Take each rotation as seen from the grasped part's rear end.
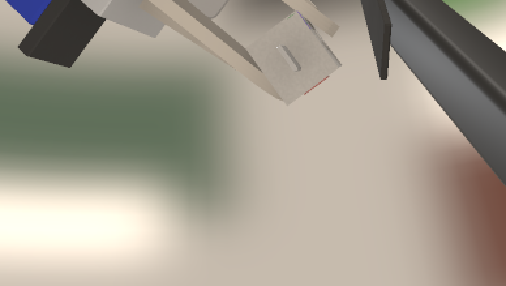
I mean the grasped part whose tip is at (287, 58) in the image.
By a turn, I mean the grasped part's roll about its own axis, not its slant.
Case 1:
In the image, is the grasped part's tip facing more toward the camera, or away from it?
toward
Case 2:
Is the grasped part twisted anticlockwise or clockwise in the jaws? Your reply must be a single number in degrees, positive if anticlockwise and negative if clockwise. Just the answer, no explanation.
16.8
